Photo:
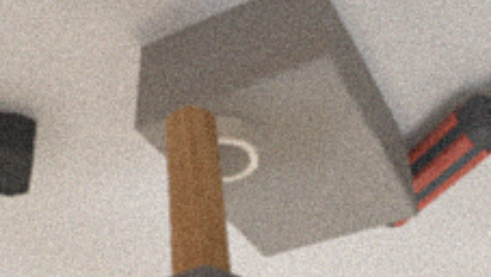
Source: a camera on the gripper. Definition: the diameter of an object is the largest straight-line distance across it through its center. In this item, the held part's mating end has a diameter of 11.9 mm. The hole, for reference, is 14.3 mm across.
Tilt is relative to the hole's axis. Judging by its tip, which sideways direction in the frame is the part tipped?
Left
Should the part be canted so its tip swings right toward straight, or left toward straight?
Right
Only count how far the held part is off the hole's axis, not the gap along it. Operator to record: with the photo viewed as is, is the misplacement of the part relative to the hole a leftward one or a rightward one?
Leftward
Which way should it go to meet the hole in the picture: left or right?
Right
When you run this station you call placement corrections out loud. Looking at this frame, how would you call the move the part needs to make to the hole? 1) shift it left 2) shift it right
2
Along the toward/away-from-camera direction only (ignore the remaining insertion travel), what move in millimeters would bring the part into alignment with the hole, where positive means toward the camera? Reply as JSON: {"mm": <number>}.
{"mm": -19}
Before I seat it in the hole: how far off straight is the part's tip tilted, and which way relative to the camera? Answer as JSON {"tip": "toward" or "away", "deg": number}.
{"tip": "away", "deg": 4}
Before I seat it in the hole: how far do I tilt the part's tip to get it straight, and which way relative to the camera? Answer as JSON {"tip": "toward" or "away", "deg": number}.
{"tip": "toward", "deg": 4}
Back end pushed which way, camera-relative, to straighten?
Away from the camera.
